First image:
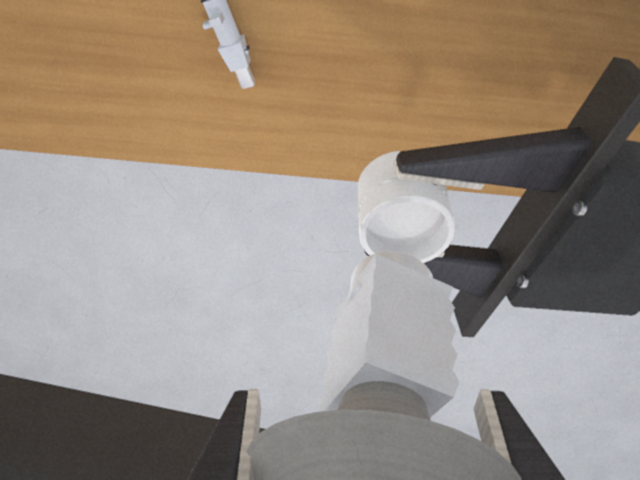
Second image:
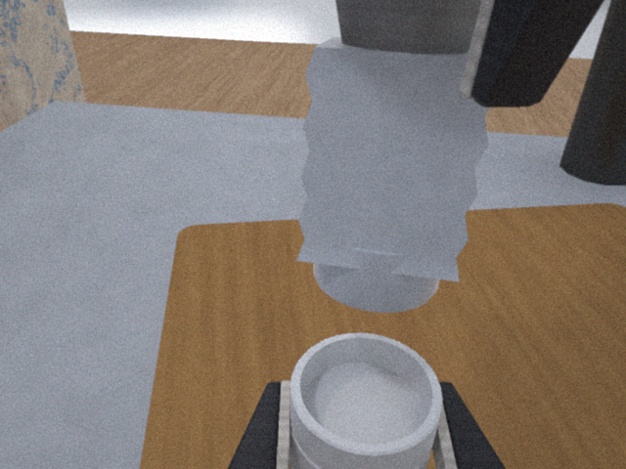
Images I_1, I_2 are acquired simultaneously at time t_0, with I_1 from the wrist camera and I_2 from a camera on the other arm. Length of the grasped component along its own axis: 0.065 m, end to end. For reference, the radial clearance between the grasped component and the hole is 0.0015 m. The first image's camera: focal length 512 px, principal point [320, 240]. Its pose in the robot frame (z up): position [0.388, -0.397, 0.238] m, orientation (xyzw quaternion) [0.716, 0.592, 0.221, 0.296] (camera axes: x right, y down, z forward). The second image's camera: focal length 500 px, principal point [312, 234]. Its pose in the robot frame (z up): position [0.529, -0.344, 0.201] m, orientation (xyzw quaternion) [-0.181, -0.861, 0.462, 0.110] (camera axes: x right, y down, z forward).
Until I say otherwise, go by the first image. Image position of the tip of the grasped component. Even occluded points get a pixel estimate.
[392, 280]

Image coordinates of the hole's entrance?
[406, 234]

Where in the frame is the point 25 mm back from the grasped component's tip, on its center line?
[387, 356]

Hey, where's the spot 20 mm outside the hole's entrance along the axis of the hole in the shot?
[413, 284]

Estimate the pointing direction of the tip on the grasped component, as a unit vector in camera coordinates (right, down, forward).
[0.15, -0.63, 0.76]

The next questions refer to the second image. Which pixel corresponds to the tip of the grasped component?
[374, 278]

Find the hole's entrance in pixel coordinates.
[365, 385]

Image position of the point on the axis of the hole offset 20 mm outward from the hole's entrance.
[375, 303]

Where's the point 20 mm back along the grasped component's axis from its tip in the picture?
[388, 168]

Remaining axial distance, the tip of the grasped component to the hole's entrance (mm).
20.2 mm

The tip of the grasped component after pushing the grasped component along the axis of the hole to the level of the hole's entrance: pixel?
[365, 360]

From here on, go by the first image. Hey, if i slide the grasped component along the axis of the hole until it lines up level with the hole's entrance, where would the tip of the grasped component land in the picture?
[387, 229]

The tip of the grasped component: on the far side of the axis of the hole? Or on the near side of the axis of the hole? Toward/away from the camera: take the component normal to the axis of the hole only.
near side

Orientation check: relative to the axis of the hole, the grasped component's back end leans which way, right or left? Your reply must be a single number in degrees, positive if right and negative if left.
-6

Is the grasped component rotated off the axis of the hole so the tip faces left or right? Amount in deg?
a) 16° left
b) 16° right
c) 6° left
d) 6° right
d

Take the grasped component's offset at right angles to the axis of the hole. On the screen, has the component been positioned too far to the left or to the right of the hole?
It has been positioned too far to the left.

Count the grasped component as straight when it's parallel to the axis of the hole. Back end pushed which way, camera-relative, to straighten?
Away from the camera.

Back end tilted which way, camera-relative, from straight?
Toward the camera.

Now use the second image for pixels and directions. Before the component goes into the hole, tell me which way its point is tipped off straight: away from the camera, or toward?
Toward

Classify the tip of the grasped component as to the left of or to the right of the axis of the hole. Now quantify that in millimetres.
0.6 mm left

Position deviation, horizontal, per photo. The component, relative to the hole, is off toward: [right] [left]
Left
